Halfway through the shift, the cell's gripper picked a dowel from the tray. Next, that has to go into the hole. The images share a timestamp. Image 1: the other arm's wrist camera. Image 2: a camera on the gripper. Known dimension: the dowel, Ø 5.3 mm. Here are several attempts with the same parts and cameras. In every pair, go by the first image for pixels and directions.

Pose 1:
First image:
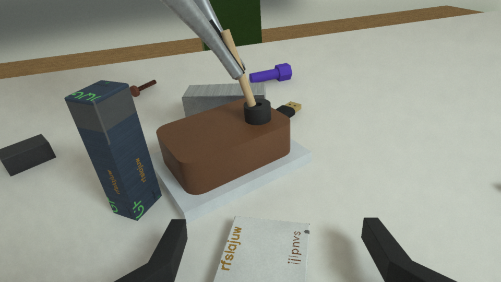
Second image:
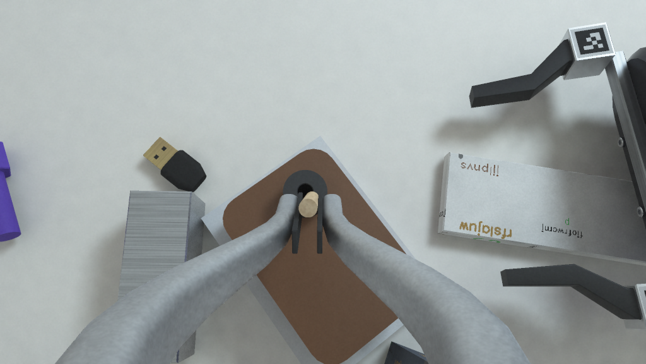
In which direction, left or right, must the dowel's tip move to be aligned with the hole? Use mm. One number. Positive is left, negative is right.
-3.1
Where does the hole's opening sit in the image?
(257, 104)

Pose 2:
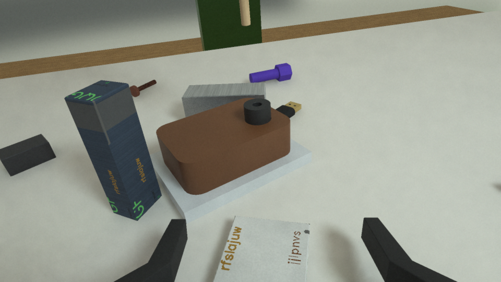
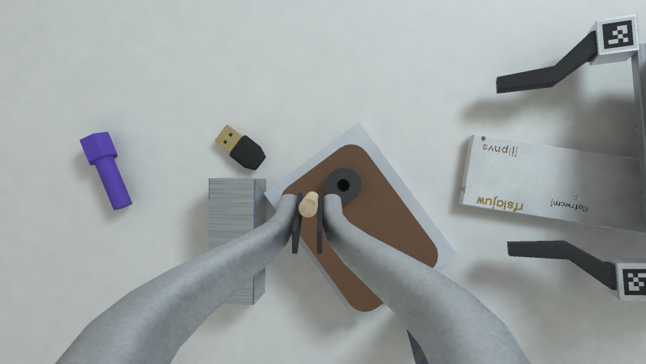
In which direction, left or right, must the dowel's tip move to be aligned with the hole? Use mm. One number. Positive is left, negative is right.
-3.2
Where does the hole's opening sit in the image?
(257, 104)
